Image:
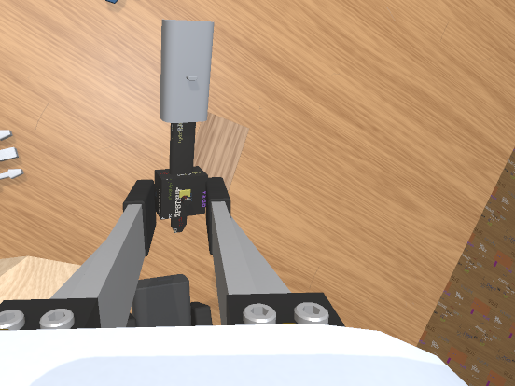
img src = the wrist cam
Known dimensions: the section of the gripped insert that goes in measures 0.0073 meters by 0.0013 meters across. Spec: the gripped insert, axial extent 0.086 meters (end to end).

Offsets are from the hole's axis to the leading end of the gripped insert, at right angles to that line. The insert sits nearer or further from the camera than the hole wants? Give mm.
Nearer, 6 mm.
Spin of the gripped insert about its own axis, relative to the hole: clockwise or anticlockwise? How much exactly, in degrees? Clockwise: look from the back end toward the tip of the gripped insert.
Unclear from this view: probably between 5 degrees clockwise and 24 degrees anticlockwise. I'd look again from closer, or from another side.
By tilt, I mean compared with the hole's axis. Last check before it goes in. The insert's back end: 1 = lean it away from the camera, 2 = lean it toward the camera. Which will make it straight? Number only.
1
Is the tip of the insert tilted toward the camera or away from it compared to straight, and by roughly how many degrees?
Away from the camera, 19°
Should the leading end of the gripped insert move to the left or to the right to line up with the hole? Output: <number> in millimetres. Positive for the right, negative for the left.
-7
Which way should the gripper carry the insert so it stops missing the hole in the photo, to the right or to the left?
It should carry it to the left.
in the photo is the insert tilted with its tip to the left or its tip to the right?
left
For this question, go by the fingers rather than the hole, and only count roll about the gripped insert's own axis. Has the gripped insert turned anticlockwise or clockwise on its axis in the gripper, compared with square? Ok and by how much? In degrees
Can't tell exactly from this view: somewhere between 2 degrees anticlockwise and 31 degrees anticlockwise. I'd look again from closer, or from another side.
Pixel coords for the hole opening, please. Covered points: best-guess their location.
[165, 279]
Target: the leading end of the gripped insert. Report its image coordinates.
[178, 232]
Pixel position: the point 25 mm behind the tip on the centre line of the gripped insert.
[180, 180]
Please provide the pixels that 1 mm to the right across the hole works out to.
2.1
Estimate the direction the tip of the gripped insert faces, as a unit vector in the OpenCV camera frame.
[-0.05, 0.90, 0.43]
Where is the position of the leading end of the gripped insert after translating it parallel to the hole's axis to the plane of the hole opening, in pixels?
[180, 283]
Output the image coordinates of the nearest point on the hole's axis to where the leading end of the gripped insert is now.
[162, 230]
